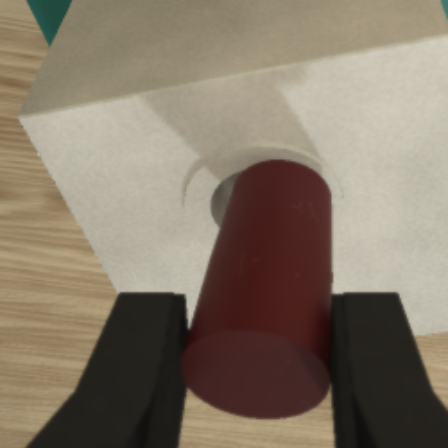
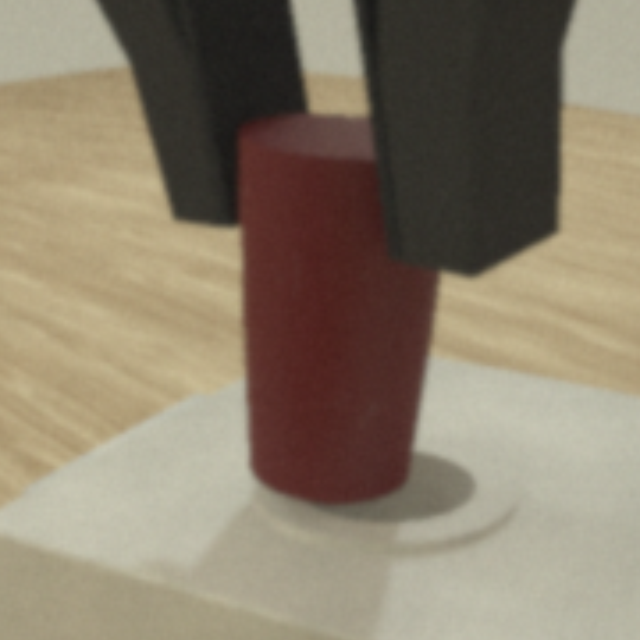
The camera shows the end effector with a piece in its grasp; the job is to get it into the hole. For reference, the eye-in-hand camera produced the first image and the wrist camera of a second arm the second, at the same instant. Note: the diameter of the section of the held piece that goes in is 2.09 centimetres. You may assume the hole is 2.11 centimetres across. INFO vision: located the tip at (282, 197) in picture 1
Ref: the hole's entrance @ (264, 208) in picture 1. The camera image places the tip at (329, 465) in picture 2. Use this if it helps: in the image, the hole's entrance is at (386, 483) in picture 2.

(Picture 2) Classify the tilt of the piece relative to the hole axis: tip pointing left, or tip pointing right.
left

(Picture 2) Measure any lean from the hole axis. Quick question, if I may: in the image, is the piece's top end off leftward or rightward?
It is off 4° rightward.

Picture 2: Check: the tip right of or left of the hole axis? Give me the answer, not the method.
left

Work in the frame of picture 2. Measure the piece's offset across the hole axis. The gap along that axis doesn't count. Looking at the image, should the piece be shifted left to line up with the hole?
No

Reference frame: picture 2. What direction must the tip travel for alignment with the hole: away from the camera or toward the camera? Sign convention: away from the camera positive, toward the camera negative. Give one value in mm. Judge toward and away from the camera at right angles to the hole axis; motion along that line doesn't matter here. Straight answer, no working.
+1.9

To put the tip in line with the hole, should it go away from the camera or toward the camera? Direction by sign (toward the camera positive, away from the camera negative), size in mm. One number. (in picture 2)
-1.9

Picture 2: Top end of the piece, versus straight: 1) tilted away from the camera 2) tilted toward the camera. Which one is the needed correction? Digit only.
1

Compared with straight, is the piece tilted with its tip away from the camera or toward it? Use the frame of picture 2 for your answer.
It's tilted with its tip away from the camera.
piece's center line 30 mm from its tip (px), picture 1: (261, 329)
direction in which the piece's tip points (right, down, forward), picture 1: [0.10, -0.62, 0.78]
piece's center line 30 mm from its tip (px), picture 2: (344, 212)
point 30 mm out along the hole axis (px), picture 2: (384, 231)
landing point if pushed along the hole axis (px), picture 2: (330, 490)
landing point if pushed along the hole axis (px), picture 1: (282, 186)
